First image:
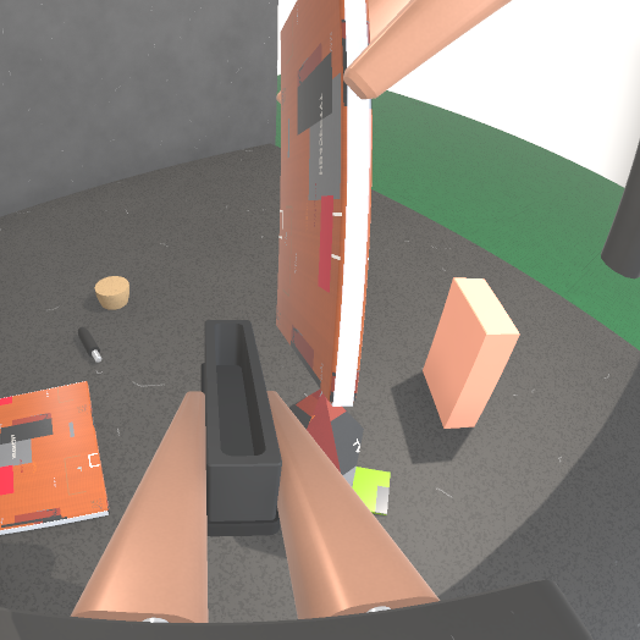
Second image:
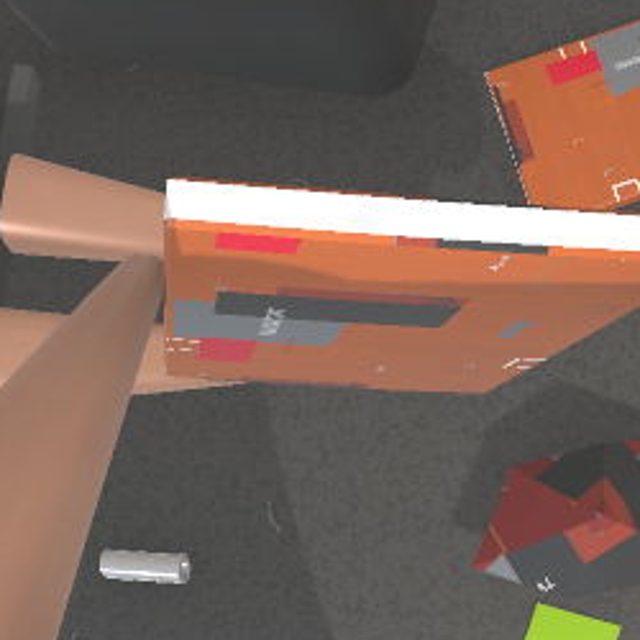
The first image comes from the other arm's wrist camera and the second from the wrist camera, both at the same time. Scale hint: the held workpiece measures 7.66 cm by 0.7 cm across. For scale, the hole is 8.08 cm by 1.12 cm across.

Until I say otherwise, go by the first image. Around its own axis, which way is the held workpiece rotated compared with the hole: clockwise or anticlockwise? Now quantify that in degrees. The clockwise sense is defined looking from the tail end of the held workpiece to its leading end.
1° anticlockwise

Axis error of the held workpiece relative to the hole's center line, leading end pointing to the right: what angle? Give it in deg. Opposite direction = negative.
1

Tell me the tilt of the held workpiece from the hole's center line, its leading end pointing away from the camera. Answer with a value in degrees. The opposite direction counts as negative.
-10

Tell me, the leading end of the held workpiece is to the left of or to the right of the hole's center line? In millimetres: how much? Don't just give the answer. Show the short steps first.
Leading end at (307, 357), hole at (234, 374)
Gap along the axis ≈ 6.5 mm
Pushed straight in, it lands at (305, 376)
Its miss has a component of 70.6 px to the right
Scale that way ≈ 3.2 px/mm
Offset = 70.6 / 3.2 = 22.1 mm
Answer: 22.1 mm right
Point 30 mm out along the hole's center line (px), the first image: (237, 282)
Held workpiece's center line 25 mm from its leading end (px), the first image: (311, 276)
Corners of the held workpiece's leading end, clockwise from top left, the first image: (278, 327), (291, 327), (352, 405), (332, 405)
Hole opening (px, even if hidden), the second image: (338, 290)
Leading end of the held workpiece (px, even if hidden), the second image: (328, 373)
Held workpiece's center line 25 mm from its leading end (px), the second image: (346, 353)
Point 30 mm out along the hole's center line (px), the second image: (337, 254)
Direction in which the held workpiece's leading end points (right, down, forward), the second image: [-0.17, 0.40, 0.90]
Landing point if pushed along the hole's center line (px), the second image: (329, 378)
